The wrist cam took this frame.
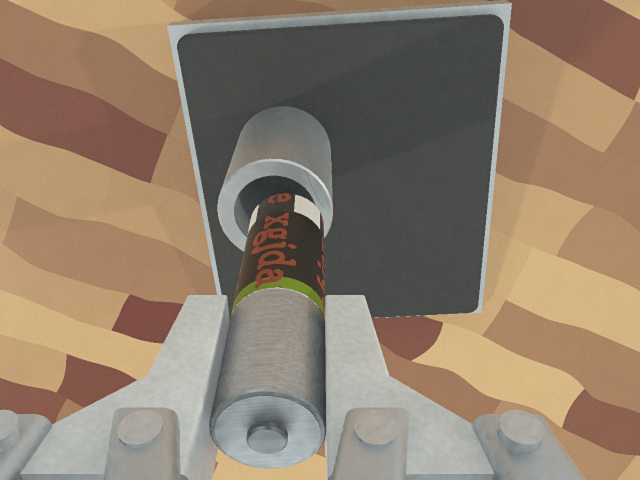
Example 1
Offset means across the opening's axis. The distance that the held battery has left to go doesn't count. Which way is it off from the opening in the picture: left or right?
Right
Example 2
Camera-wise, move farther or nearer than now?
Farther
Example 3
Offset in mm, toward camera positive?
2.1 mm
